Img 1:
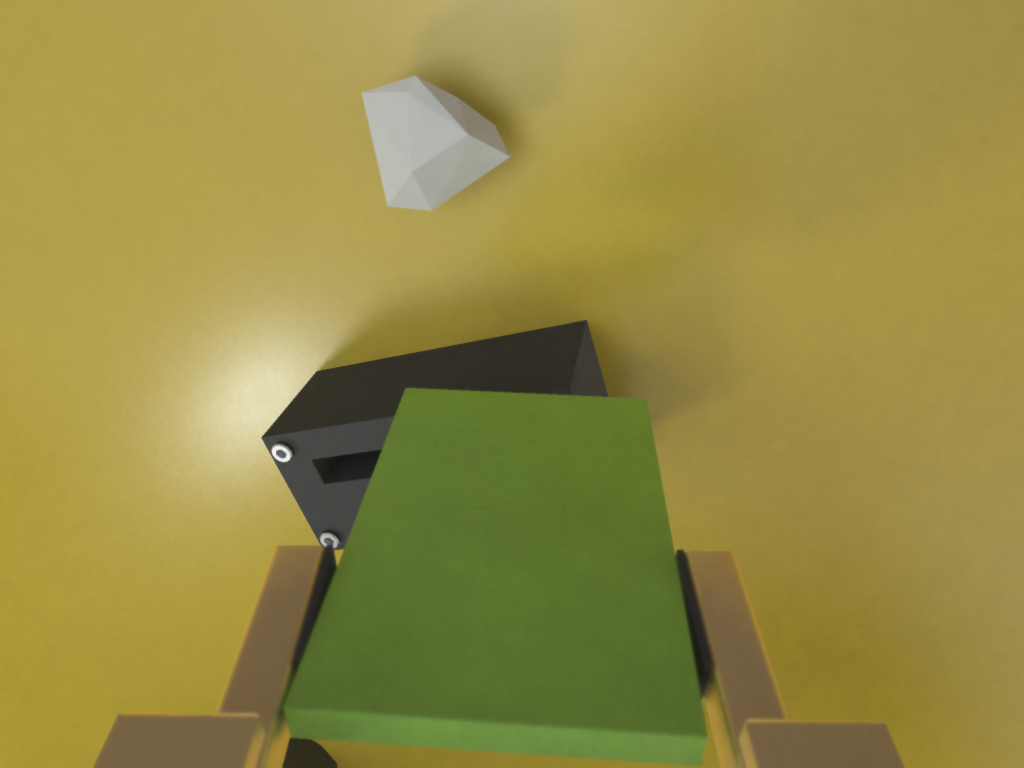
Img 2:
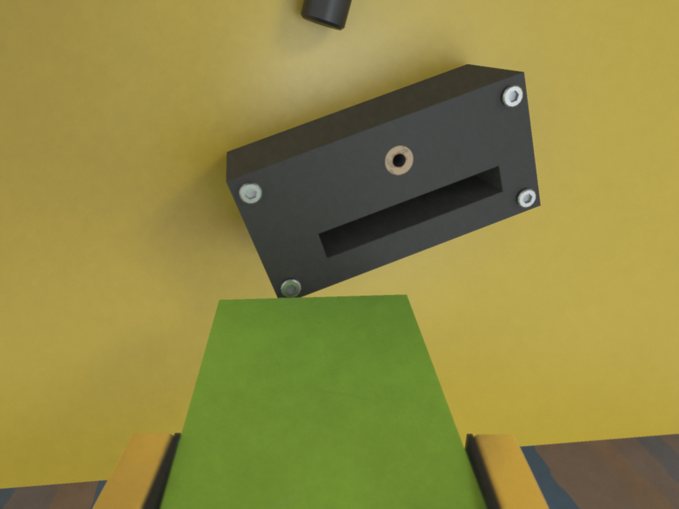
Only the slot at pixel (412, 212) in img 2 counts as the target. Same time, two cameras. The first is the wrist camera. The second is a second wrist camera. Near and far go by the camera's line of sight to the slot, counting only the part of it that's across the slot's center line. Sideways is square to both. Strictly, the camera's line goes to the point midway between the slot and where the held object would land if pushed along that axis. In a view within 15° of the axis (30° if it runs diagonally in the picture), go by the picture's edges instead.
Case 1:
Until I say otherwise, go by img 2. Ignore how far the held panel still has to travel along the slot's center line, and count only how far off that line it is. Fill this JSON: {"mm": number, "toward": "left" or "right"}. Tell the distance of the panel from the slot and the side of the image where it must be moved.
{"mm": 43.6, "toward": "right"}

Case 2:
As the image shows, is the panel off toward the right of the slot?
No

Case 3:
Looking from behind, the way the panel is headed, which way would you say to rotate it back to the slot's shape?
Counterclockwise.

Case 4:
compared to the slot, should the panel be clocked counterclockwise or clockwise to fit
counterclockwise

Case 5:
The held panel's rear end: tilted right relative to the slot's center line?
No

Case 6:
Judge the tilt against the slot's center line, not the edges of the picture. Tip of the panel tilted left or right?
Right

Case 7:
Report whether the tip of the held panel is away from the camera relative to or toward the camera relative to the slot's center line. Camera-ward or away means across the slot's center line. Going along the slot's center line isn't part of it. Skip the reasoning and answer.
Away

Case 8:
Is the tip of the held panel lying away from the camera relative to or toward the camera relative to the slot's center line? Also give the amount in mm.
Away, 8.1 mm
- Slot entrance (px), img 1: (411, 459)
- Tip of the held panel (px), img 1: (525, 404)
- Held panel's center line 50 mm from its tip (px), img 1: (512, 536)
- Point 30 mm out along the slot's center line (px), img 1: (374, 529)
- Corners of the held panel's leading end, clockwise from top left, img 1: (405, 387), (646, 398), (643, 421), (407, 410)
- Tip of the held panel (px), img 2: (314, 305)
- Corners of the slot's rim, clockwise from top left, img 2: (318, 234), (498, 166), (502, 191), (327, 258)
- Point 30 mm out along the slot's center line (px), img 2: (449, 248)
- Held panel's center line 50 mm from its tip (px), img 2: (319, 419)
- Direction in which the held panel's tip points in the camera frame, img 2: [-0.07, -0.45, 0.89]
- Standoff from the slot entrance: 6.5 mm
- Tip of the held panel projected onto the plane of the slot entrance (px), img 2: (311, 296)
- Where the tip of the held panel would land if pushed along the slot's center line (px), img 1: (529, 391)
